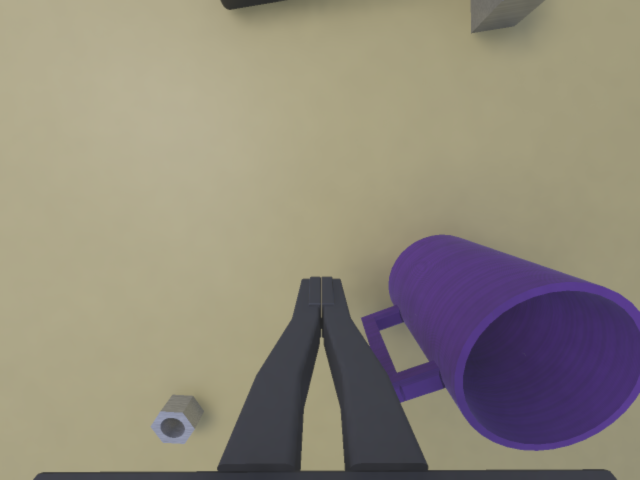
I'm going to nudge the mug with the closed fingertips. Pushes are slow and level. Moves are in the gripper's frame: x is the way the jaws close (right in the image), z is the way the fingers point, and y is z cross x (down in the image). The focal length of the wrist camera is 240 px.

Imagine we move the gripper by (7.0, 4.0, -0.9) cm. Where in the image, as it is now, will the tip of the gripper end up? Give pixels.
(447, 359)

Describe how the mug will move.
It slides, and turns counterclockwise by about 35° (seen from above).

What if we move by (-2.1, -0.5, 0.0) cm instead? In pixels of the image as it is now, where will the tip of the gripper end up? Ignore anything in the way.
(279, 284)

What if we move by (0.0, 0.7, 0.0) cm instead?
(321, 303)

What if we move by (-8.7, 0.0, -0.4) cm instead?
(152, 298)

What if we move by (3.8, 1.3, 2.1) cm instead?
(381, 287)
